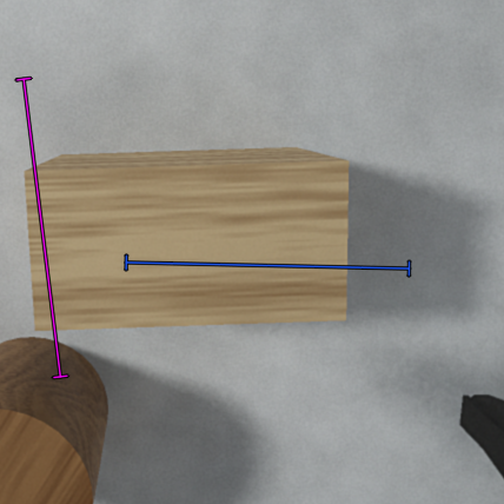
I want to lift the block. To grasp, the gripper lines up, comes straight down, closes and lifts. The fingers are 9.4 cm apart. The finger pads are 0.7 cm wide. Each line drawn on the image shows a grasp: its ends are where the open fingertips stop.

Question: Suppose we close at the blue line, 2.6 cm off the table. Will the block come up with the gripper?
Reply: No
